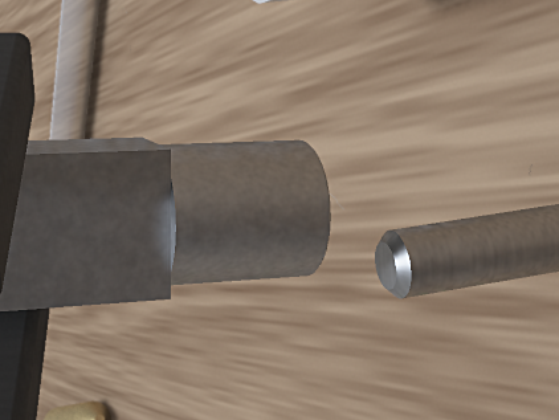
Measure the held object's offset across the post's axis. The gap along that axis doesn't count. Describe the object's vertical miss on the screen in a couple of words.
Too far up

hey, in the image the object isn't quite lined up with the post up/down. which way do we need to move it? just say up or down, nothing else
down

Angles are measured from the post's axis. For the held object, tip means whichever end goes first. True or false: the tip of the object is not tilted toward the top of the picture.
True

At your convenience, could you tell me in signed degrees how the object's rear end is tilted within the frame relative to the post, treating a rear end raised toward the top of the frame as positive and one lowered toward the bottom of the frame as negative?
+5°

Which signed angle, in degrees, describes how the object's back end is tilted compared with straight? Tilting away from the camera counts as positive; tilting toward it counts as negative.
-2°

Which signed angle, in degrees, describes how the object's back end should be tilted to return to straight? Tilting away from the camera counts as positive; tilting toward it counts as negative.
+2°

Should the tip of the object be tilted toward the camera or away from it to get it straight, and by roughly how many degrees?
Toward the camera, 2°
